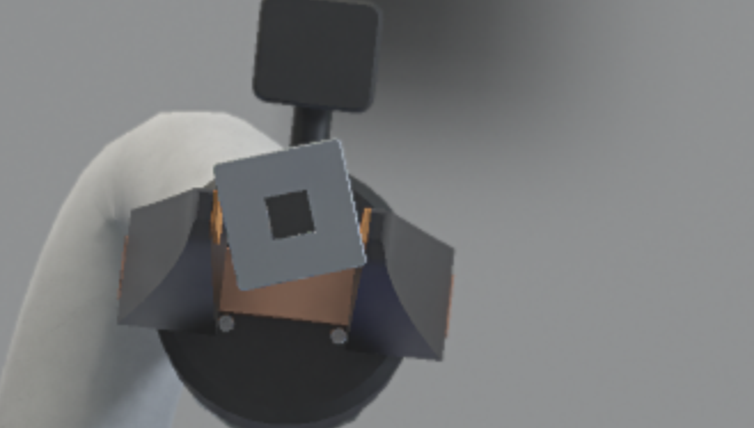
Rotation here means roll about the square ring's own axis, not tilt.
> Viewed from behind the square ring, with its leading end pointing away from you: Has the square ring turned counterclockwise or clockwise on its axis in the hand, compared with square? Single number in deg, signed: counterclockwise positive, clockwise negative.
-19

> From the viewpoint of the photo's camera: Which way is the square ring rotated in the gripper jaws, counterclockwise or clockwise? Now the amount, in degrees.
counterclockwise, 19°

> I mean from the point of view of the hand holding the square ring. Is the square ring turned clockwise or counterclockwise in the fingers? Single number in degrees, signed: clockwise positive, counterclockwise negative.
19

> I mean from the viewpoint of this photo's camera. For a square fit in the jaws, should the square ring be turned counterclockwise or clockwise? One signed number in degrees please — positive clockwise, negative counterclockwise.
19
